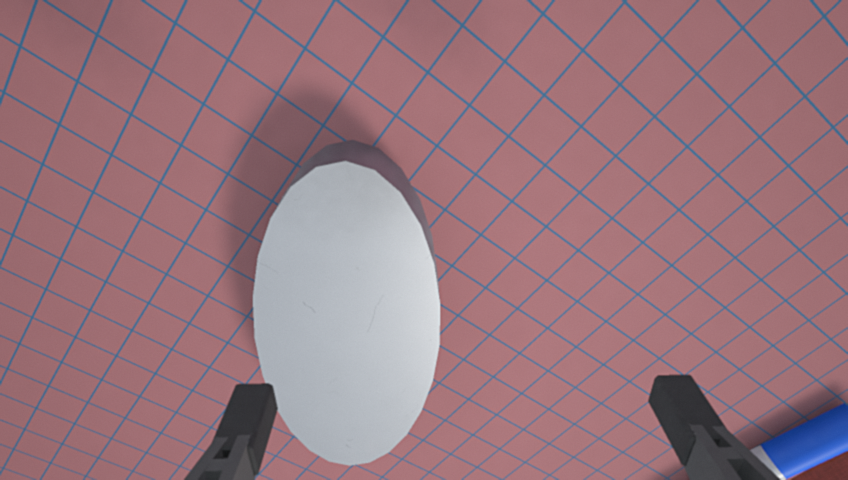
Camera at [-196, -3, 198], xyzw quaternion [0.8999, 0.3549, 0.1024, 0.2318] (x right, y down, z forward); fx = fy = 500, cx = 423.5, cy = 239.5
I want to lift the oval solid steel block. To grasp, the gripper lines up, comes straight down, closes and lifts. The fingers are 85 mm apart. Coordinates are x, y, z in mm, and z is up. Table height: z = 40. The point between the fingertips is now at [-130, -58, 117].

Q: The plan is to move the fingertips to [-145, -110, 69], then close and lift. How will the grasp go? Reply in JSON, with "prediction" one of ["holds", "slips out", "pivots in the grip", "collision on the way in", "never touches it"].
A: {"prediction": "never touches it"}

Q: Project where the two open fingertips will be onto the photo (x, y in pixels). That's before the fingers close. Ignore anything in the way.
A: [179, 348] and [433, 343]

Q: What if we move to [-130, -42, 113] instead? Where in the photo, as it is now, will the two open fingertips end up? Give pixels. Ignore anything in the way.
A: [320, 347] and [701, 339]

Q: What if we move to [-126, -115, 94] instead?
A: [194, 446] and [470, 440]

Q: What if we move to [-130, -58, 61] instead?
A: [317, 265] and [579, 260]
